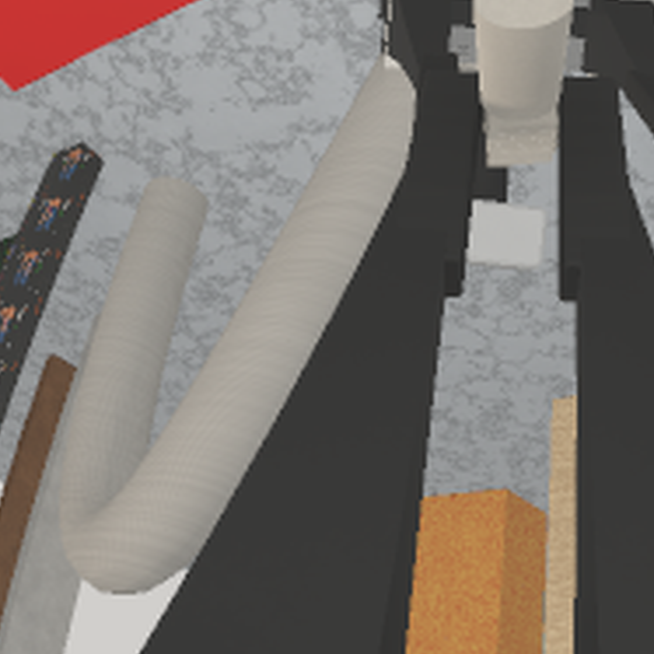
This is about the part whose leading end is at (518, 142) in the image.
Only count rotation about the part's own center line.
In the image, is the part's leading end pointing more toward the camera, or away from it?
Away
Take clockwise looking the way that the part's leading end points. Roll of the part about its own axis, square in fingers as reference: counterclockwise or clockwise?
Counterclockwise
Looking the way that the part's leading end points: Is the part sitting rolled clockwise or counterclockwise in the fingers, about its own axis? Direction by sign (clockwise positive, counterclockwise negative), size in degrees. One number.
-8
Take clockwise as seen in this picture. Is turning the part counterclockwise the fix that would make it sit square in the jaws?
No
